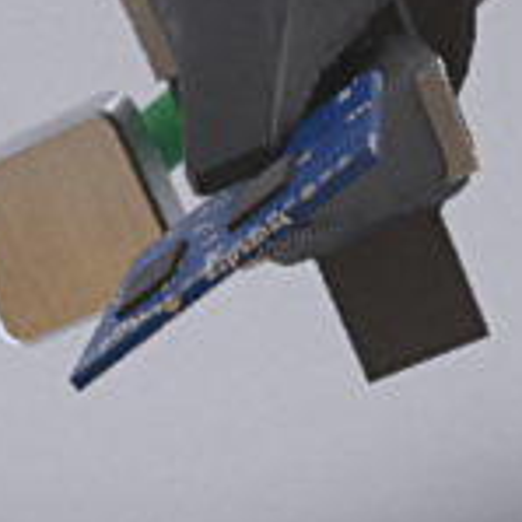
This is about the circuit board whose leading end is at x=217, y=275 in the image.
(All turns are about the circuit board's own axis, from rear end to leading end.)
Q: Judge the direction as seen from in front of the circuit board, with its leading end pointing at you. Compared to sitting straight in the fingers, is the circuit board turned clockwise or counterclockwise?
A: counterclockwise

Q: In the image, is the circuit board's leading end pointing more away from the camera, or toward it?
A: toward

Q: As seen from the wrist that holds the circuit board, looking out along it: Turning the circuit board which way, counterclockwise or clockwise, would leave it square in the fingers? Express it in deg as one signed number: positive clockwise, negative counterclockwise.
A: -14.4

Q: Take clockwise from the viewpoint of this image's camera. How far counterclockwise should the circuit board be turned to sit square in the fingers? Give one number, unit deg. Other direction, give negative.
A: -14.4

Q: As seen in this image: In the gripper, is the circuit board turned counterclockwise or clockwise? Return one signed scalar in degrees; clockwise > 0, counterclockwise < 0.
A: -14.4
